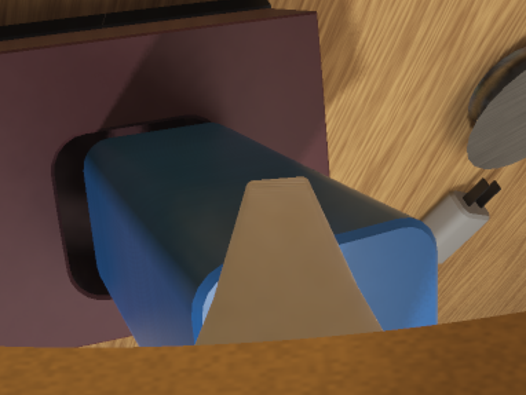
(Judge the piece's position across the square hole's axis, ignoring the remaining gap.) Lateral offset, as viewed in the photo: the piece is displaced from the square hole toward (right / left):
Right

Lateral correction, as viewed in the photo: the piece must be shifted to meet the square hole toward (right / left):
Left

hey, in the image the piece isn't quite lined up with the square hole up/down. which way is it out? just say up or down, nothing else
up

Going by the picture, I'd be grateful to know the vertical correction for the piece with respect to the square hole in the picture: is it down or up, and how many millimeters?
Down, 1 mm
